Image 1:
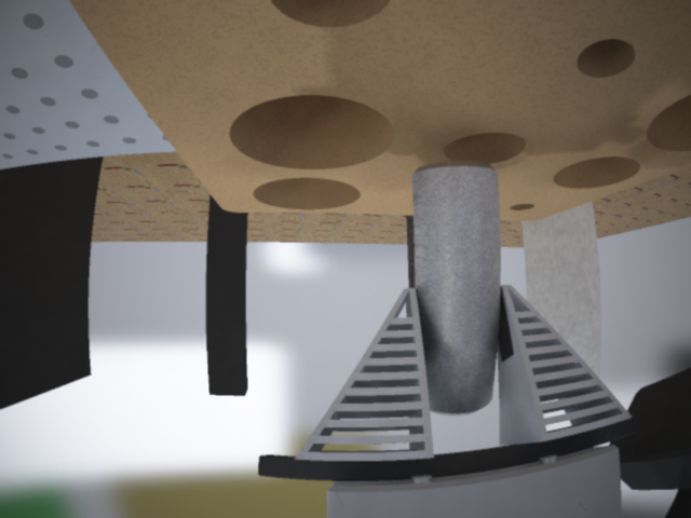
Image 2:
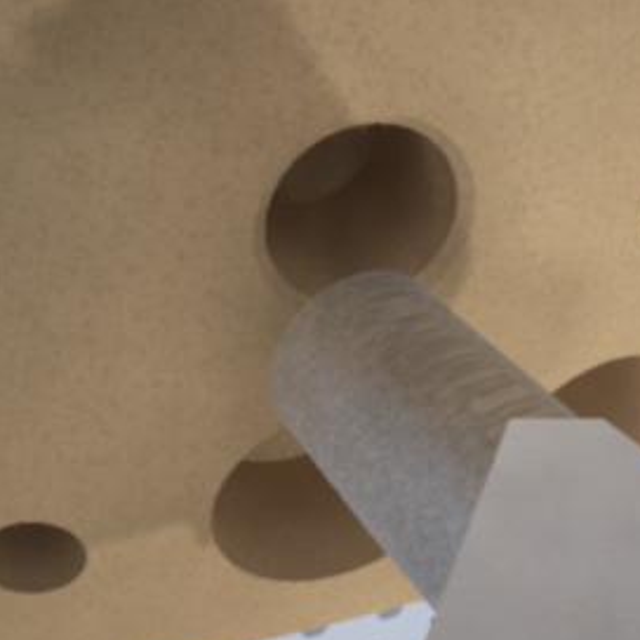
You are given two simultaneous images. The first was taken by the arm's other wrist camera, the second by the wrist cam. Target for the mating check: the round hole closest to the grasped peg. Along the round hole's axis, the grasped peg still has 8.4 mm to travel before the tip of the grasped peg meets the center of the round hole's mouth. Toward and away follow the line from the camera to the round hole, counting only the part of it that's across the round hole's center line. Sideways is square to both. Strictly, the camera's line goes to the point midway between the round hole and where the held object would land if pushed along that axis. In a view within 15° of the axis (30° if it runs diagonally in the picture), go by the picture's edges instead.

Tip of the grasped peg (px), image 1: [454, 167]
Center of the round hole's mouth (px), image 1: [485, 154]
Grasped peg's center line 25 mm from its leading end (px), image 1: [457, 247]
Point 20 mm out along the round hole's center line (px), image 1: [492, 209]
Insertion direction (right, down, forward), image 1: [-0.01, -0.99, 0.12]
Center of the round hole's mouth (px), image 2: [369, 224]
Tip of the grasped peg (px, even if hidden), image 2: [349, 349]
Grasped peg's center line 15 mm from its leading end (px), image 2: [406, 409]
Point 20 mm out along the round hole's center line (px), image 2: [423, 302]
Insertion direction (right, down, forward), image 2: [-0.41, -0.62, 0.67]
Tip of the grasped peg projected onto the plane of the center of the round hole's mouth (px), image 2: [331, 316]
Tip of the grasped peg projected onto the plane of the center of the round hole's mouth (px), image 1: [451, 143]

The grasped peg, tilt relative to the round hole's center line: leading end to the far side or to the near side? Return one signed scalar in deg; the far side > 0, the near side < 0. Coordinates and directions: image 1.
-11.0

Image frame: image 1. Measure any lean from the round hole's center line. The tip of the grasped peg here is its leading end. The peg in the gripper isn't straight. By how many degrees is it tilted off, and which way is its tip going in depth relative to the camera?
11.0°, tip toward the camera

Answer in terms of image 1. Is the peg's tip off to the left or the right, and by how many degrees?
The right, 3.0°

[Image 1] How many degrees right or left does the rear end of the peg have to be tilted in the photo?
3.0° right.

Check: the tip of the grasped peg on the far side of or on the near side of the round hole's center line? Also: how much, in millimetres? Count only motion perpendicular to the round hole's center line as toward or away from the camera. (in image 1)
11.6 mm to the near side

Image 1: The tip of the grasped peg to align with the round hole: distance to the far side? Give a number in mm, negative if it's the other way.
11.6

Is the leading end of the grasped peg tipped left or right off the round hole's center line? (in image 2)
Left

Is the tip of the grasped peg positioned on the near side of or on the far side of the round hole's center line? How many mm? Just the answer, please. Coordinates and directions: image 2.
10.9 mm to the far side
